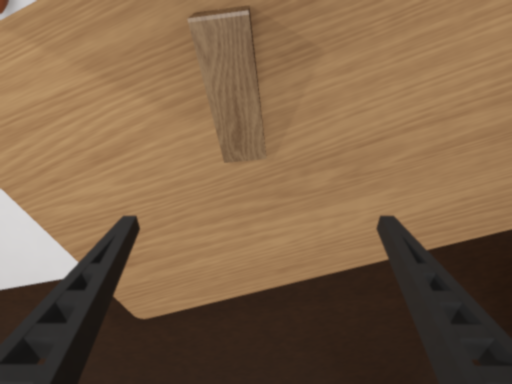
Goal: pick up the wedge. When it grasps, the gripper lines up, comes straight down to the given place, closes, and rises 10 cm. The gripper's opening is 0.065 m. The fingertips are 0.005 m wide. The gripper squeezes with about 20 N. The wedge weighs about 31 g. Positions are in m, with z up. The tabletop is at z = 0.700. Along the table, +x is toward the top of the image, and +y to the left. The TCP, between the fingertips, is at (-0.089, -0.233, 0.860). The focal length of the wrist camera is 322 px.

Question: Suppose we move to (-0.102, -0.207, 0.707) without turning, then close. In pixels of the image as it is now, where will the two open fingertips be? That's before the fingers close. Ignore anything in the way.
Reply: (171, 88) and (267, 88)

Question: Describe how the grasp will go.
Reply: It's held firmly, and lifts cleanly.
